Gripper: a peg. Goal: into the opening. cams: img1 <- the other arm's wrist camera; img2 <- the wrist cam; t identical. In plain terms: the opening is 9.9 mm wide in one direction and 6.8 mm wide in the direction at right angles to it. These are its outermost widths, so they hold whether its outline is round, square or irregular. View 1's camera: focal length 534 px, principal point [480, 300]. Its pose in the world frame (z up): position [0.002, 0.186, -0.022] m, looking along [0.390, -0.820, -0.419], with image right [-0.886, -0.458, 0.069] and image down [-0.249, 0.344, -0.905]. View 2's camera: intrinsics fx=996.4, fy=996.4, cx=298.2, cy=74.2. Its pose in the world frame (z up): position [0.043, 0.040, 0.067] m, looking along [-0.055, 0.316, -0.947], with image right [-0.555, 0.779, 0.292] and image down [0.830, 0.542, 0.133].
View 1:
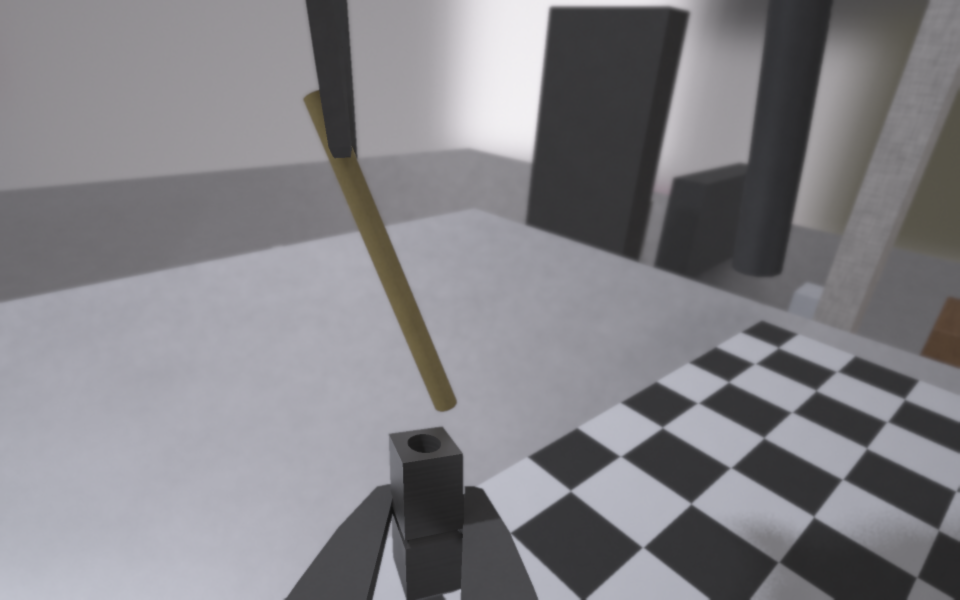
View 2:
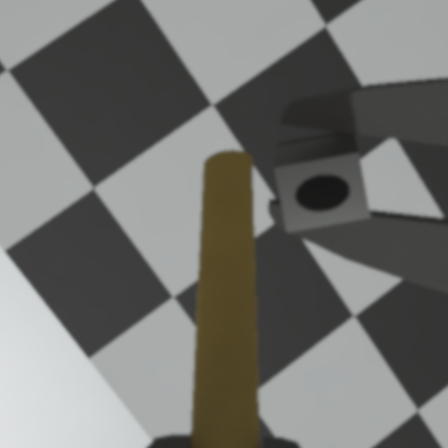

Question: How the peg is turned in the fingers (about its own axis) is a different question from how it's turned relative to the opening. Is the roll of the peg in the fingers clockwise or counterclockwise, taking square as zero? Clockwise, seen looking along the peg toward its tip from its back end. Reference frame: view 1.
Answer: counterclockwise
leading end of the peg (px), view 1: [445, 403]
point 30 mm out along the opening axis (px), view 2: [328, 251]
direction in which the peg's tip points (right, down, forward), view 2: [-0.06, -0.51, 0.86]
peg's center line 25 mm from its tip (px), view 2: [226, 259]
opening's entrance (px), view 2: [322, 193]
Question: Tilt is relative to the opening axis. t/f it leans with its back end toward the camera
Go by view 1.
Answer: true
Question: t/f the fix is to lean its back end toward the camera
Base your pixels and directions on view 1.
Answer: false
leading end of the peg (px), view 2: [227, 163]
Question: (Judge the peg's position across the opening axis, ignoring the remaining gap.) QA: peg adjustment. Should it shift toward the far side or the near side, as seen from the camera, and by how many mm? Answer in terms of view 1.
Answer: Near side, 16.8 mm
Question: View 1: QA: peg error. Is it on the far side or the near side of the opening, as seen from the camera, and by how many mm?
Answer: Far side, 16.8 mm
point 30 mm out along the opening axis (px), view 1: [420, 299]
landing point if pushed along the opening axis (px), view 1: [445, 413]
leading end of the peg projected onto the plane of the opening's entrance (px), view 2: [228, 159]
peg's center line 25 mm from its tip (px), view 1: [405, 309]
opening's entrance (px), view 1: [424, 443]
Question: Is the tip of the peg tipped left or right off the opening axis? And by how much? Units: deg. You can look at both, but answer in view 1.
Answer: 20 deg right
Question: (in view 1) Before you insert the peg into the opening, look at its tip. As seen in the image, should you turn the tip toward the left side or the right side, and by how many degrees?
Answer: The left side, 20 degrees
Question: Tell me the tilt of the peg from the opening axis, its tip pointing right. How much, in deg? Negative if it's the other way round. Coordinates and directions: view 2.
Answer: -4
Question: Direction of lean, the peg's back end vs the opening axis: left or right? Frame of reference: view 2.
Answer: right
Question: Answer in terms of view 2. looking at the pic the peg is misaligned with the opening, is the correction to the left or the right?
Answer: to the right
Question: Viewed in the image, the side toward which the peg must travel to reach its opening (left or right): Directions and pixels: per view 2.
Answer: Right
